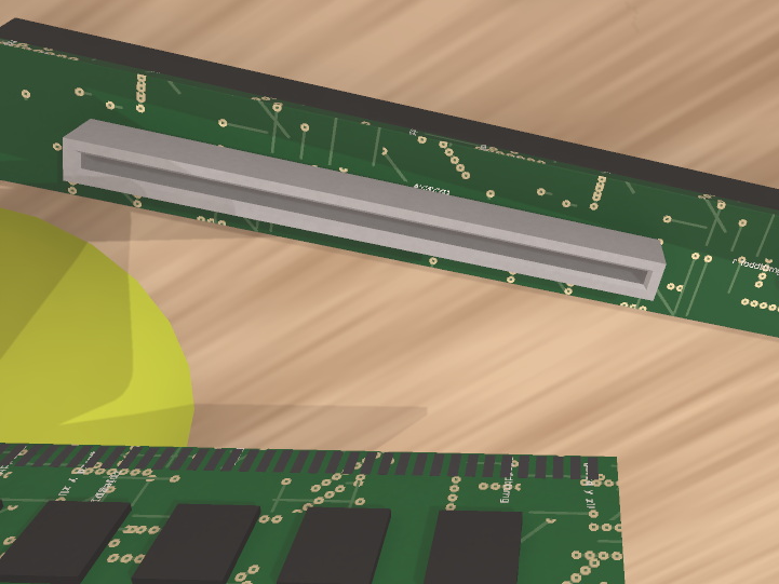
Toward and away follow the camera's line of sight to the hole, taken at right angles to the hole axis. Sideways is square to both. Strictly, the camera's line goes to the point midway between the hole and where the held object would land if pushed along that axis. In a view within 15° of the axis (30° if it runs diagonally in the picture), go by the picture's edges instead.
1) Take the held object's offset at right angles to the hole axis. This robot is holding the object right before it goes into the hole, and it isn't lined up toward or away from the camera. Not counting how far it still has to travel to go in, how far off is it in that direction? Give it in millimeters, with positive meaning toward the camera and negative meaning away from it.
-19 mm
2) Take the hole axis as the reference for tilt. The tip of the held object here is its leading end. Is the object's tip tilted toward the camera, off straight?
No.
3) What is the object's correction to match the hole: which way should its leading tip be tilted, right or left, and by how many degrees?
Left, 3.5 degrees
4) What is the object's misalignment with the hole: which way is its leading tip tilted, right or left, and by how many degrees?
Right, 3.5 degrees
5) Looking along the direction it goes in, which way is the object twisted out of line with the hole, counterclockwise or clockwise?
It's twisted 13.7° counterclockwise out of line.
